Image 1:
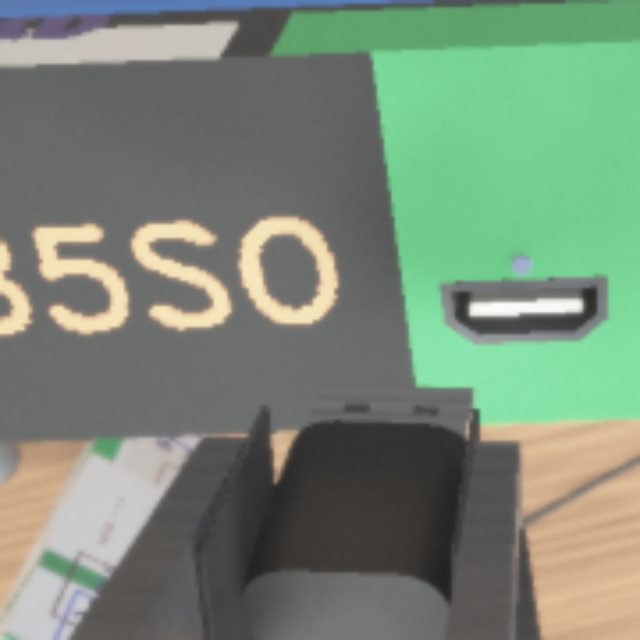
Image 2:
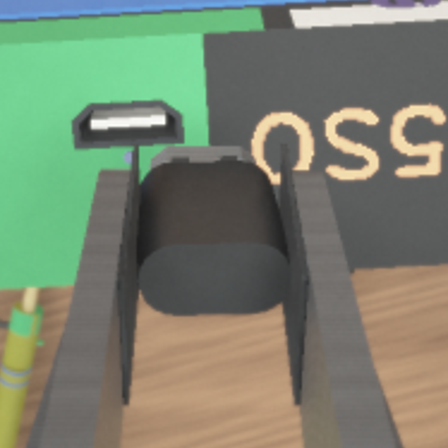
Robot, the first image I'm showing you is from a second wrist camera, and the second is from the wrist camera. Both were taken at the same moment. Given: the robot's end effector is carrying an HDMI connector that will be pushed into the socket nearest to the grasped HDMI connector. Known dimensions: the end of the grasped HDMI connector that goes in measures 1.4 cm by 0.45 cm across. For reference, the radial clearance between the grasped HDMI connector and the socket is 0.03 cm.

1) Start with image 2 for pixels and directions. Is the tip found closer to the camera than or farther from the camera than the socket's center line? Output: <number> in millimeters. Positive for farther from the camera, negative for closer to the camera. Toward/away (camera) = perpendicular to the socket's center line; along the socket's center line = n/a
-2.3
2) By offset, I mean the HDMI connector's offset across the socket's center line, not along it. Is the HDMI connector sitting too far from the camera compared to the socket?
No
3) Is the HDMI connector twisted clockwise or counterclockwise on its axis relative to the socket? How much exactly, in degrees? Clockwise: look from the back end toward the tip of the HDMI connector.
4° clockwise
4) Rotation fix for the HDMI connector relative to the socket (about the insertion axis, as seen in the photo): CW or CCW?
CCW
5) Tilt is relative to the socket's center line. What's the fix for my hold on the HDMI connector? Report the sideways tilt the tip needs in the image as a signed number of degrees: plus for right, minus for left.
2°
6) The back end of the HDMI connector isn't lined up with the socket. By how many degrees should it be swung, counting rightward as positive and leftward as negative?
-2°
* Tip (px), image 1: [399, 404]
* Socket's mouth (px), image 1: [525, 311]
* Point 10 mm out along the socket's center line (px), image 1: [523, 362]
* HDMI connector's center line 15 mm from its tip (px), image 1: [374, 502]
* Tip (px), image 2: [203, 160]
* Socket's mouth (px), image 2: [127, 124]
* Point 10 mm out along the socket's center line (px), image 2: [122, 151]
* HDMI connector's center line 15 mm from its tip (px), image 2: [208, 214]
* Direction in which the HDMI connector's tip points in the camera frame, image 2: [-0.04, -0.29, 0.96]
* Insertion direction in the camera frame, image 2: [-0.01, -0.29, 0.96]
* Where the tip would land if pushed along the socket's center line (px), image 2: [202, 116]
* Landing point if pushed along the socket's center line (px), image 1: [414, 320]
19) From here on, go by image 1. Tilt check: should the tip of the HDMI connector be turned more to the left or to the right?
left
